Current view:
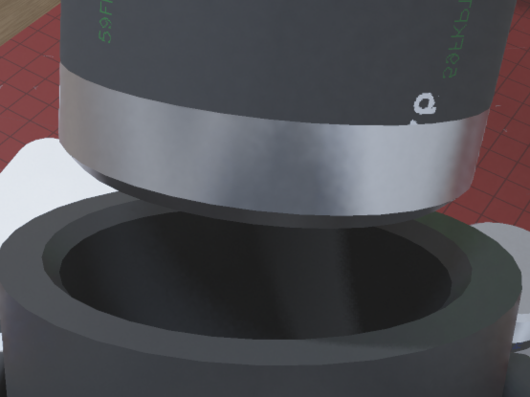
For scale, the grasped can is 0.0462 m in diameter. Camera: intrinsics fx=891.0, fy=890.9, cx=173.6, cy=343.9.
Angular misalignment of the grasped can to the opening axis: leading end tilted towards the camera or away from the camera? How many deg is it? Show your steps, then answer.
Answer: If it were straight, the grasped can would be seen about 76° from end-on
It's seen about 75° from end-on
Its rear end leans 76 - 75 = 1° towards the camera, so its leading end points away from the camera
Final answer: 1° away
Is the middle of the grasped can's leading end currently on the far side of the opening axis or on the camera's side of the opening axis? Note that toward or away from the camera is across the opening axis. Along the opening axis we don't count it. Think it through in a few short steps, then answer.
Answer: Leading end at [261, 163], opening at [253, 249]
Gap along the axis ≈ 11.6 mm
Pushed straight in, it lands at [256, 259]
Its miss has a component of 9.2 px towards the camera
Scale that way ≈ 2.81 px/mm
Offset = 9.2 / 2.81 = 3.3 mm
Final answer: camera's side
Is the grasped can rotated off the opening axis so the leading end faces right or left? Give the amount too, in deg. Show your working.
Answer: Leading end at [261, 163]
10 mm back along its center line: [272, 74]
If it were straight, that would be at [265, 73]
The difference has a component of 7.2 px right
At about 9.18 px/mm, that's 7.2 / 9.18 = 0.8 mm
Its rear end leans asin(0.8 / 10) = 5° that way, so its leading end points left
Final answer: 5° left
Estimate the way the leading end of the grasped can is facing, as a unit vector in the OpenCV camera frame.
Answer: [-0.08, 0.88, 0.46]
